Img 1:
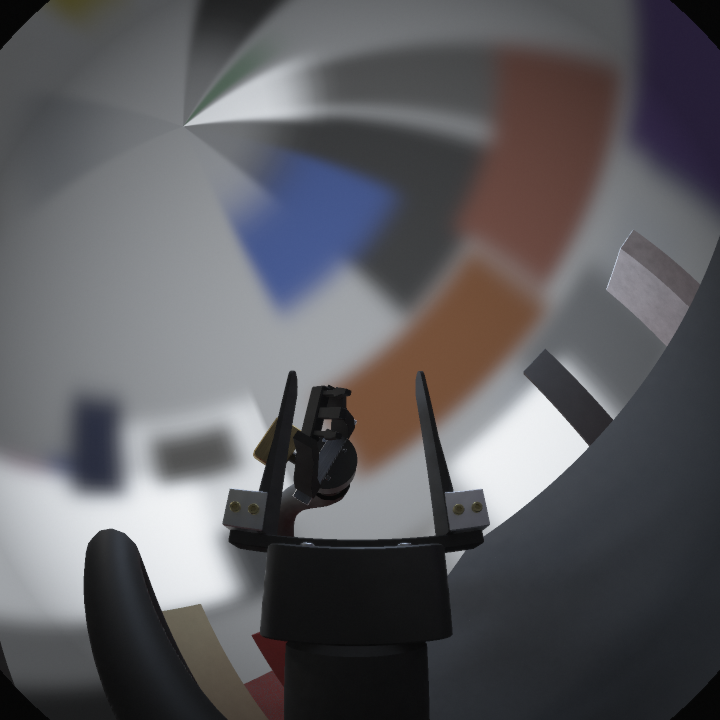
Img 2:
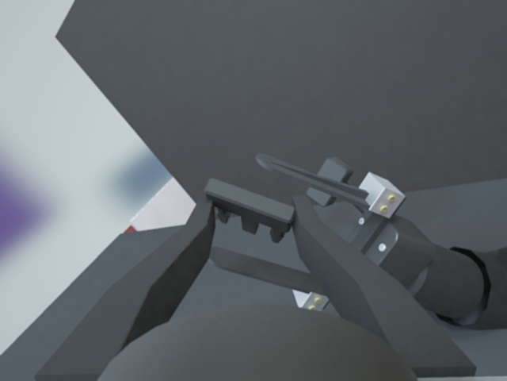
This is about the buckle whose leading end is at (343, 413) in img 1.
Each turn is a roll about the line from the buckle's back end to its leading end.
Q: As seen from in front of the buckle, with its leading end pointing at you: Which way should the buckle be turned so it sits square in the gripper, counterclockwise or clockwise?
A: clockwise
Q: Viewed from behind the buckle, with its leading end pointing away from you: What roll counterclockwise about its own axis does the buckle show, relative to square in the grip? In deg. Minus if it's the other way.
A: -23
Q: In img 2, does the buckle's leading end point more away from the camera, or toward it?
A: away
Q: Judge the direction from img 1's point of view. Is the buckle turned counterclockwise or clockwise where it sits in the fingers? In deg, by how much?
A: counterclockwise, 23°
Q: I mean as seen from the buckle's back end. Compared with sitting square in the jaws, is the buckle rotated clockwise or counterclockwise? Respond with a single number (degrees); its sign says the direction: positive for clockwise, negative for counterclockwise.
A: +23
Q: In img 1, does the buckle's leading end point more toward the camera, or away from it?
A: toward
